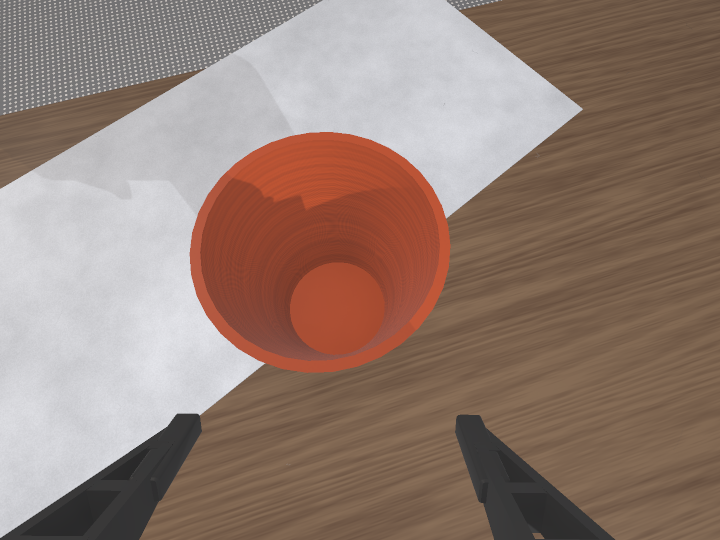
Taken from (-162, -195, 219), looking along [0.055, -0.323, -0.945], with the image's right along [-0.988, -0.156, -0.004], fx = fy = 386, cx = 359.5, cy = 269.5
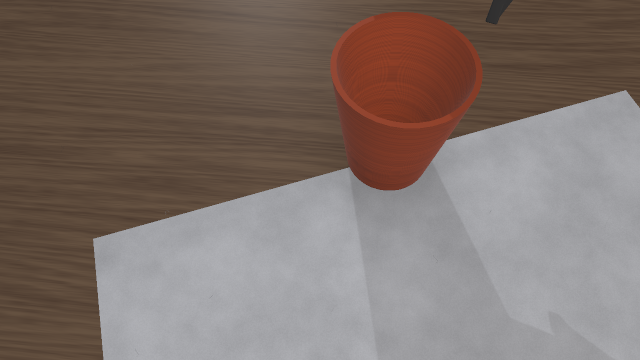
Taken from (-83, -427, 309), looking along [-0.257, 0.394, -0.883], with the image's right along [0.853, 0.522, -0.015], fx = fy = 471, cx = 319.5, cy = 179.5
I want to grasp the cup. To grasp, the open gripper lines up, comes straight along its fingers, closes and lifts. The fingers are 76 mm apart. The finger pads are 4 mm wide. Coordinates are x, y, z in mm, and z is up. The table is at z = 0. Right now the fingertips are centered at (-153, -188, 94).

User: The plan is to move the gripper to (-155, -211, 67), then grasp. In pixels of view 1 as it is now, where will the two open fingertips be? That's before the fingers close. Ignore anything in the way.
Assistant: (251, 356) and (448, 357)

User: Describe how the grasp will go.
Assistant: A finger catches its edge, and pushes it aside.

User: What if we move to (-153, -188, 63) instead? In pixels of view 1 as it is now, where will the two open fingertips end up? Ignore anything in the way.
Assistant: (234, 418) and (436, 419)

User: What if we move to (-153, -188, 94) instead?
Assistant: (202, 420) and (455, 421)

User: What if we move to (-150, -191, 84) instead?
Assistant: (208, 408) and (440, 409)

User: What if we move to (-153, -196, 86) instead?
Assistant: (217, 396) and (450, 397)

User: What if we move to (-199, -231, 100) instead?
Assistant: (374, 300) and (615, 301)

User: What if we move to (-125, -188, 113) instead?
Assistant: (70, 408) and (364, 409)

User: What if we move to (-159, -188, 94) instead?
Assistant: (223, 426) and (477, 427)

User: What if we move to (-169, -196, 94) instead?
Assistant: (262, 401) and (512, 402)
